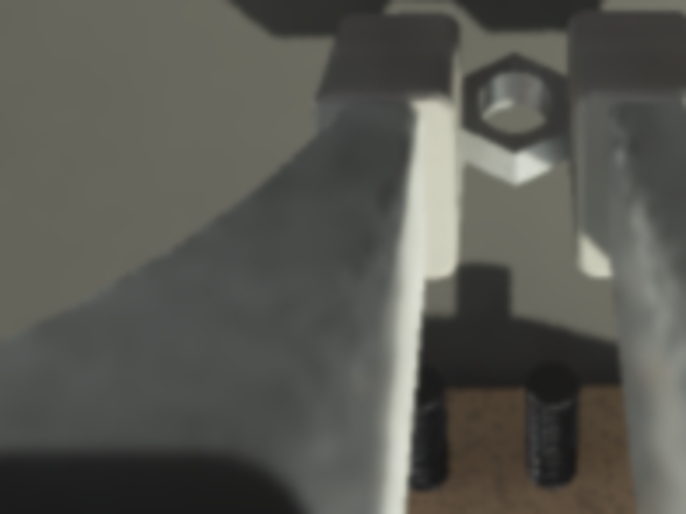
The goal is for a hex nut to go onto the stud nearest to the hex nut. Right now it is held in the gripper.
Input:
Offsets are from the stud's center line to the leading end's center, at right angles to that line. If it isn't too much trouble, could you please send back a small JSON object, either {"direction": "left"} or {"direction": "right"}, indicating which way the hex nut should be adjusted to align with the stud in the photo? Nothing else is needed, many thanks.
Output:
{"direction": "right"}
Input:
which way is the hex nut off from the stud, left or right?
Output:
left
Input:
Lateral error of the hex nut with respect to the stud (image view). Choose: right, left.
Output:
Left
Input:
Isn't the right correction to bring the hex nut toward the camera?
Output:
No
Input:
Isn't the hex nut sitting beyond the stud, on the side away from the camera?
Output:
No
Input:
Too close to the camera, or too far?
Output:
Too close.
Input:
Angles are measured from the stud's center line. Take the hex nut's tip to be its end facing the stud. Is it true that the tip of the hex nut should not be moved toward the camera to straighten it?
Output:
No
